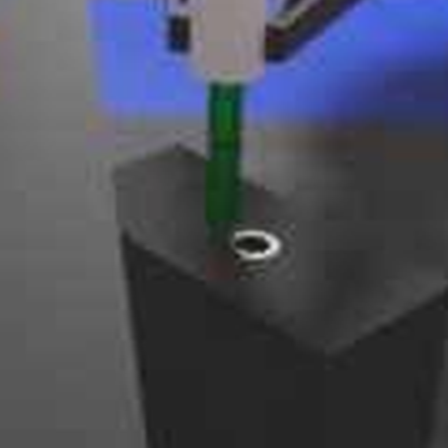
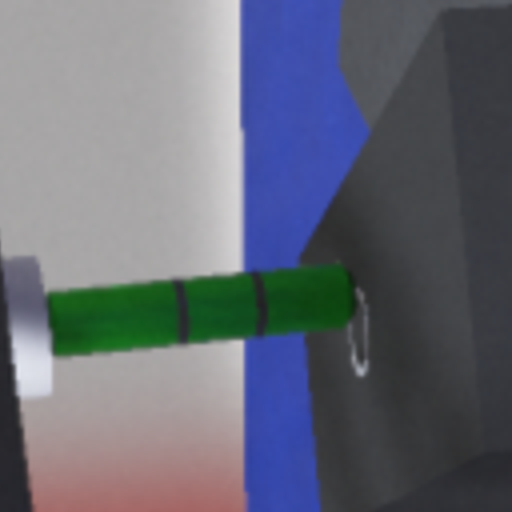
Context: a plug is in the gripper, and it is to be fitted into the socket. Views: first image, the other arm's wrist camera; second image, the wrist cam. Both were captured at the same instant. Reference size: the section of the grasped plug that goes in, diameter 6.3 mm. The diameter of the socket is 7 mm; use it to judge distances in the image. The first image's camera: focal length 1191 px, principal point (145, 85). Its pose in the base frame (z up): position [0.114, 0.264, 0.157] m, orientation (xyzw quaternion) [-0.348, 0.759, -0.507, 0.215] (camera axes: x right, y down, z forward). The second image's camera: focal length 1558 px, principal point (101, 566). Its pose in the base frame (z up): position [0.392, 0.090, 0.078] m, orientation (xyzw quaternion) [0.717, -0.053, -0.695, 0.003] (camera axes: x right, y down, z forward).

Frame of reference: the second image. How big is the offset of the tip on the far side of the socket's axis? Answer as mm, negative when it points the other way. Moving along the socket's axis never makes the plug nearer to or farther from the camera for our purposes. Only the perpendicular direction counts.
-5.2
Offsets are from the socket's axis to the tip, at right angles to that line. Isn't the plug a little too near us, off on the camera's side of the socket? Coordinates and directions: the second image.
Yes
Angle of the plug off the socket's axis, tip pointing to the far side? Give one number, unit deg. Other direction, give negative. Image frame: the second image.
5
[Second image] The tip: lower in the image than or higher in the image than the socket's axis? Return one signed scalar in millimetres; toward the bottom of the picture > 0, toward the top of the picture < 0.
-3.6
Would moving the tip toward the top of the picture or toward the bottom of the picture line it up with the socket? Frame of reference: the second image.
Down
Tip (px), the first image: (221, 227)
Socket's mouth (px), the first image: (253, 244)
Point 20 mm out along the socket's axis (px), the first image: (260, 145)
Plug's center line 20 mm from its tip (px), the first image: (225, 125)
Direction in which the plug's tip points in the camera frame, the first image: [-0.01, 0.95, 0.31]
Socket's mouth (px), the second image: (359, 332)
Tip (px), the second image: (350, 295)
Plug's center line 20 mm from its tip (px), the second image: (146, 315)
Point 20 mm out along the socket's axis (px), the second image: (160, 346)
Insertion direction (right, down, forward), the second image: [1.00, -0.08, 0.03]
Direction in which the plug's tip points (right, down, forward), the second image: [0.99, -0.12, 0.11]
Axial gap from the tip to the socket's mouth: 1.8 mm
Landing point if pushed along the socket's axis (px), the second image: (369, 293)
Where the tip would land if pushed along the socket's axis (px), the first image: (221, 235)
